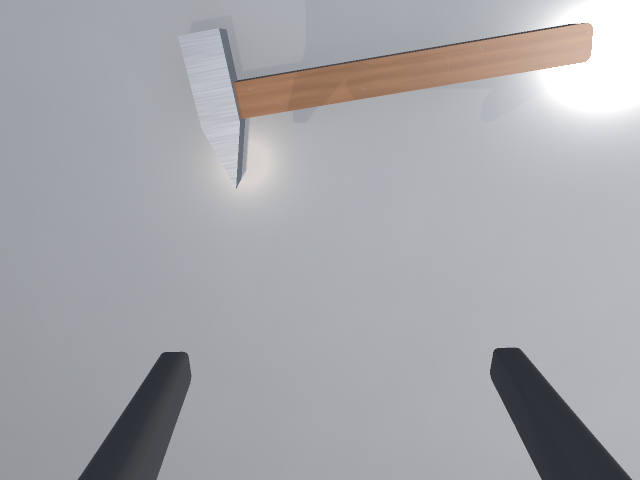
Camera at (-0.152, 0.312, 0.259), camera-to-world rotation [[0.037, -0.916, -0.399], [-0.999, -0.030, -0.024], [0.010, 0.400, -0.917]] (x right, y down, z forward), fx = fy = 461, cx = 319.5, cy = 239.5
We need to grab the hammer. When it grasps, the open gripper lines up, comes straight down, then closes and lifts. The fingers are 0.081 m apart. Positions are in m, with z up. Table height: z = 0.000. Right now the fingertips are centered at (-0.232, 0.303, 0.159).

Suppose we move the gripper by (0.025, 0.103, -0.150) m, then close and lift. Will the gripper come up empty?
Yes.

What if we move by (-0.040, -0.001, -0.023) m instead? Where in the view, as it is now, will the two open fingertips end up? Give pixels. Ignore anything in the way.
(216, 417) and (448, 413)

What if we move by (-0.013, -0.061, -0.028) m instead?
(396, 348) and (634, 345)

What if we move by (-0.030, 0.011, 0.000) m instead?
(158, 446) and (434, 442)

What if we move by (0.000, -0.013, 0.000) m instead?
(239, 367) and (539, 363)

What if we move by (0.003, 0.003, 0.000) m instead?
(176, 356) and (481, 352)

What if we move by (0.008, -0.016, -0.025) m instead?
(261, 293) and (519, 290)
